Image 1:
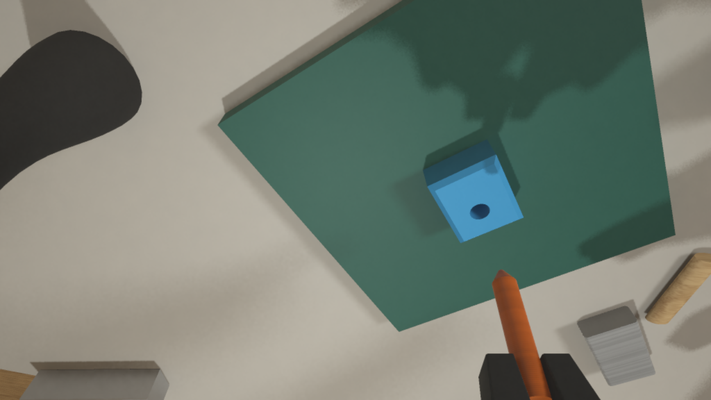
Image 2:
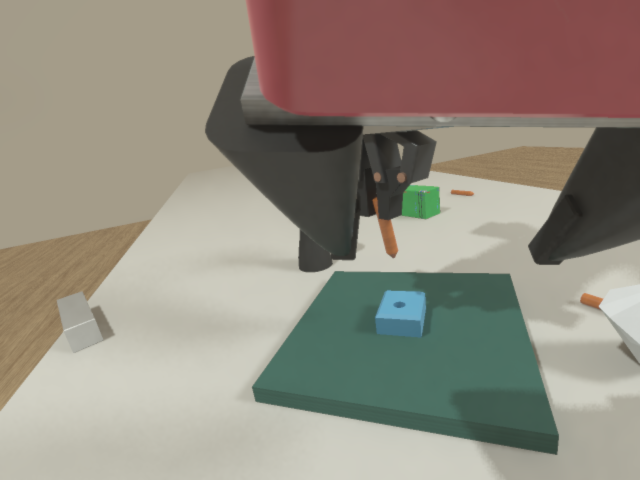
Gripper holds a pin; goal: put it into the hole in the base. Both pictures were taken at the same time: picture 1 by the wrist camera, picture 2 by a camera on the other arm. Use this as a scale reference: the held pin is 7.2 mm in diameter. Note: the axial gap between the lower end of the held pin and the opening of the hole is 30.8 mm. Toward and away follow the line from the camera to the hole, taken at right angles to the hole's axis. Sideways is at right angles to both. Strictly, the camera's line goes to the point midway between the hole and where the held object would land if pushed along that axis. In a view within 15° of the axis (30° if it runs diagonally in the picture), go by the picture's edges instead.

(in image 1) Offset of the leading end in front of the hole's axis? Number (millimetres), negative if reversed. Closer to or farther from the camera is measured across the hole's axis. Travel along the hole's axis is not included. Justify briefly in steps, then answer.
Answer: Image 1: leading end at x=500, y=271, hole at x=479, y=211
Image 2: leading end at x=393, y=257, hole at x=399, y=304
Let g be the gap along the axis, d the offset away from image 1's camera, and s the offset to the right in image 1
s ≈ -1.2 mm
In image 1 it looks 19.5 mm out along the axis: 0.66 g + 0.75 d = 19.5
In image 2 it looks 27.4 mm out along the axis: 0.87 g - 0.49 d - 0.12 s = 27.4
Solving: g = 30.7 mm, d = -1.0 mm
Answer: 1.0

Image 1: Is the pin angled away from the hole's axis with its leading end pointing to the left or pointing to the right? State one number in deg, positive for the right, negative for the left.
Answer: 6

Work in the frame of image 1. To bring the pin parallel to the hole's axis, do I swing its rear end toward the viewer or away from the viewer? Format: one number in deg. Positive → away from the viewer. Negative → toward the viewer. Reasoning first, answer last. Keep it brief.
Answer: Leading end at x=500, y=271
30 mm back along its center line: x=527, y=368
If it were straight, that would be at x=537, y=359
The difference has a component of 8.2 px away from the viewer
At about 2.13 px/mm, that's 8.2 / 2.13 = 3.8 mm
Its rear end leans asin(3.8 / 30) = 7° that way, so its leading end points toward the viewer
Answer: -7

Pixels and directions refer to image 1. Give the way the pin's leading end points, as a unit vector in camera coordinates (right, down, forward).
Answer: [0.04, -0.71, 0.70]

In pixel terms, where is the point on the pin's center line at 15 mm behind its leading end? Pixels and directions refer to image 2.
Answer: x=388, y=235

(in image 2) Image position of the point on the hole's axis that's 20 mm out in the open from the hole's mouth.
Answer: x=396, y=275

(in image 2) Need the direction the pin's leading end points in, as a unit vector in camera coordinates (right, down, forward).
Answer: [0.29, 0.88, 0.37]

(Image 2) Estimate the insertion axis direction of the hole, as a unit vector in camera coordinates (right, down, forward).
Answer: [0.15, 0.94, 0.32]

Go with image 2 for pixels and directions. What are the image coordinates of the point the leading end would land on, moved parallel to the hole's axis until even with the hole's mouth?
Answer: x=397, y=303

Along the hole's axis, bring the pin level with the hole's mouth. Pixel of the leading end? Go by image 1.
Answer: x=475, y=210

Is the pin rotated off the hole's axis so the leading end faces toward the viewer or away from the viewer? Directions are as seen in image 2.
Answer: away

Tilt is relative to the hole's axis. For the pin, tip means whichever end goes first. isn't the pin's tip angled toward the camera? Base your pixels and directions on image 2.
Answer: no
